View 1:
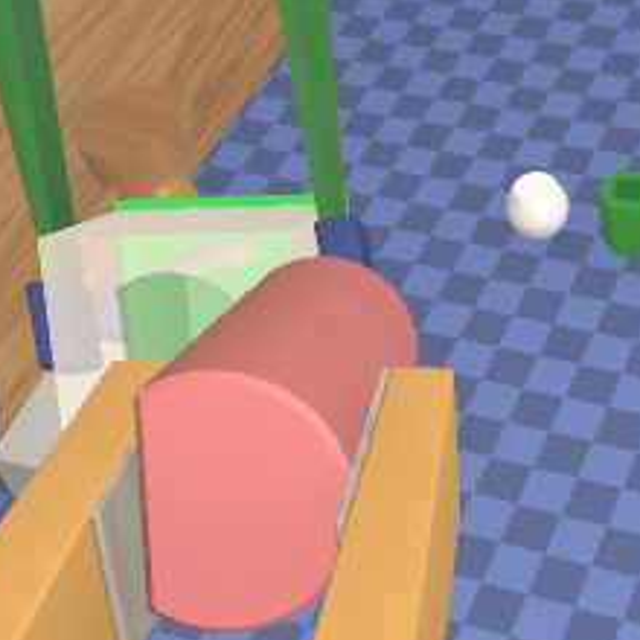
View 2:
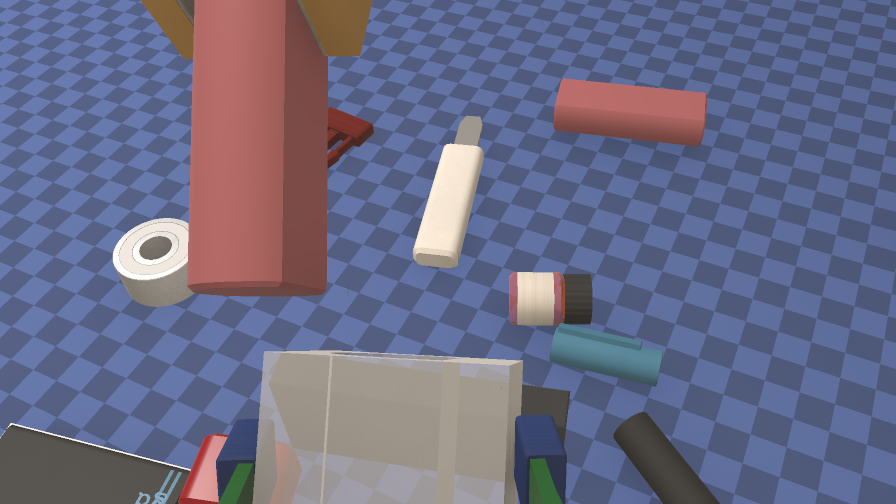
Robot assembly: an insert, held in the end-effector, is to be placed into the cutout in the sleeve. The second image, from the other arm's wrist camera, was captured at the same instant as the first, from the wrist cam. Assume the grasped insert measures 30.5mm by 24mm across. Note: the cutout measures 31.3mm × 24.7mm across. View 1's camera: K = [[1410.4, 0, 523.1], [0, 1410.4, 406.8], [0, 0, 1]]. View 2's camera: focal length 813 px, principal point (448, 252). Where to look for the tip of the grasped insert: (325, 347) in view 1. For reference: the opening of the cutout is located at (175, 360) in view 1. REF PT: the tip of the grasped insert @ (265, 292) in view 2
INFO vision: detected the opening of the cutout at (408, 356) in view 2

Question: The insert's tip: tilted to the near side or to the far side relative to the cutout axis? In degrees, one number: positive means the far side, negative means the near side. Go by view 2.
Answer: -1
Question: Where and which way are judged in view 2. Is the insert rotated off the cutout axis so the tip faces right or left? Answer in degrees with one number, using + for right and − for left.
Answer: 3
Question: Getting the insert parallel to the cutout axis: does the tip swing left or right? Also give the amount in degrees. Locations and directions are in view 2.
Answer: Left, 3°
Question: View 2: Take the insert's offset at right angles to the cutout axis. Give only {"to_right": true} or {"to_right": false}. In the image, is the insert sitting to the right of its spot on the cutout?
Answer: {"to_right": false}
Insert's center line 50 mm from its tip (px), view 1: (270, 429)
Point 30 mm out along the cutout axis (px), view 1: (115, 404)
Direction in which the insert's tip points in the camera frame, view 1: [0.01, -0.26, 0.97]
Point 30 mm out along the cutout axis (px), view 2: (416, 210)
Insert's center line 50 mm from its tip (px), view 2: (269, 55)
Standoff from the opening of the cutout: 11.5 mm
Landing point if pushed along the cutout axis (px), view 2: (261, 349)
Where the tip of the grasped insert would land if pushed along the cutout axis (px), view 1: (339, 332)
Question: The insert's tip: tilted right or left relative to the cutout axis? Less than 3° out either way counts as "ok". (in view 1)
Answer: Left
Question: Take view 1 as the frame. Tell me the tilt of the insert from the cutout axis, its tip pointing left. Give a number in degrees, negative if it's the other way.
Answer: 4
